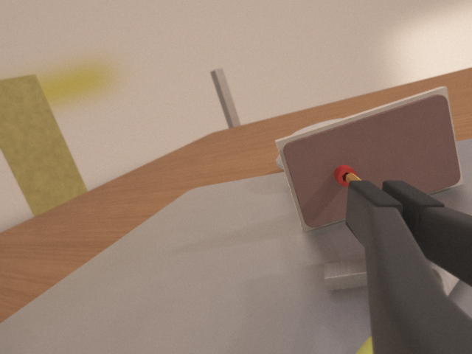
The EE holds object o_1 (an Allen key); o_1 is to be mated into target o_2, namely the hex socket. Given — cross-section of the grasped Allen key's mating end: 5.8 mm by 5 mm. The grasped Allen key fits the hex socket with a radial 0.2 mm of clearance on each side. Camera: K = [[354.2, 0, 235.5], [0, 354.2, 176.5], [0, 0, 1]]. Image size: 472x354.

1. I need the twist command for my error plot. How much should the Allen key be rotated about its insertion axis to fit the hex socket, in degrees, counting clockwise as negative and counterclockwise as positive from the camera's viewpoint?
18.2°
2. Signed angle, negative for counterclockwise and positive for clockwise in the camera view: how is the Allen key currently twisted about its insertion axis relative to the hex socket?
18.2°
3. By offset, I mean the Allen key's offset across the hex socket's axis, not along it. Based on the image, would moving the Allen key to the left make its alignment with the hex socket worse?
No
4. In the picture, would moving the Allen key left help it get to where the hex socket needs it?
Yes
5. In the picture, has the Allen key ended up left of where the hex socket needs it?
No
